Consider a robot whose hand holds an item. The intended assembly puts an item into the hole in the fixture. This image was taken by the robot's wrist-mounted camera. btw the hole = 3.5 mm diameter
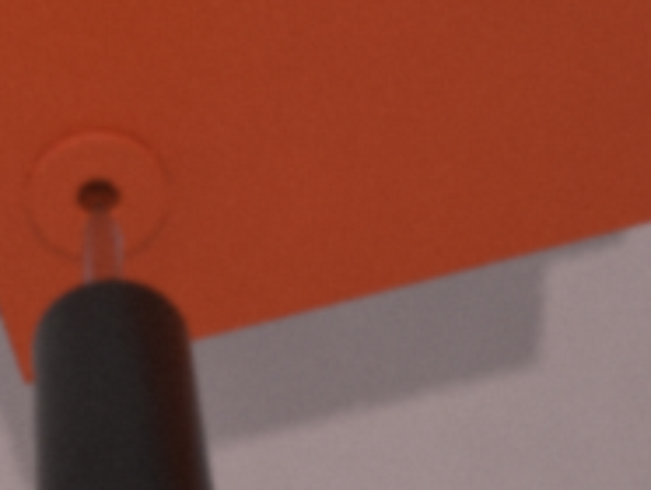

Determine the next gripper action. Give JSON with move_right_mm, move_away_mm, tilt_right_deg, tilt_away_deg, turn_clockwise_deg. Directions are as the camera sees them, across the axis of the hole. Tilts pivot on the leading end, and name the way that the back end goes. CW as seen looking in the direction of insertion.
{"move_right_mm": 0.0, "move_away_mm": 0.2, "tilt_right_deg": 0, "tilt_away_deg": 0, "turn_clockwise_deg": 0}

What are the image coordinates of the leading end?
x=98, y=204

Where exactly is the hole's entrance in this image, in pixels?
x=98, y=200

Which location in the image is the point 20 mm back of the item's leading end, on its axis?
x=109, y=327

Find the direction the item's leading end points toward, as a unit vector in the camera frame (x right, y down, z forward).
[-0.02, -0.50, 0.87]

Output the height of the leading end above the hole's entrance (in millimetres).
1.1 mm

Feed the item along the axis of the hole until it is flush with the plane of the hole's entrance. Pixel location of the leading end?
x=97, y=198

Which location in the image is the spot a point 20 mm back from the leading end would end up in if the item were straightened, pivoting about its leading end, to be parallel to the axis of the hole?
x=109, y=327
